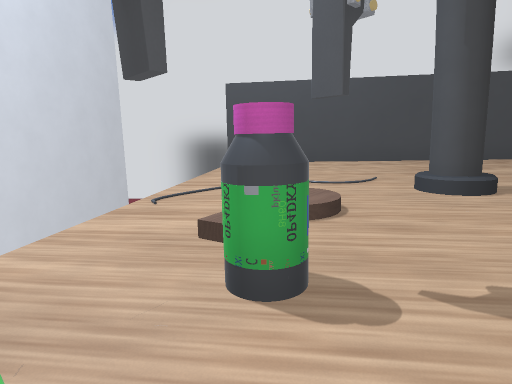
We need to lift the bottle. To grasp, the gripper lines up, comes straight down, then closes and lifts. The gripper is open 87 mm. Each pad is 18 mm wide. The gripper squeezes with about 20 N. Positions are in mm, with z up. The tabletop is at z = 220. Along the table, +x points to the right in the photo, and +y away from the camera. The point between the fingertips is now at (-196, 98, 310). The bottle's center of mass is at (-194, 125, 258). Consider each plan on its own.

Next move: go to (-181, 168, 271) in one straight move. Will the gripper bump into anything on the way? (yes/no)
yes

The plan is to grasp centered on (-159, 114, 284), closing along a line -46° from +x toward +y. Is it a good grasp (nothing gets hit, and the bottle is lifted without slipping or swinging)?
No.

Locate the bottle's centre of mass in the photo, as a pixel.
(265, 207)
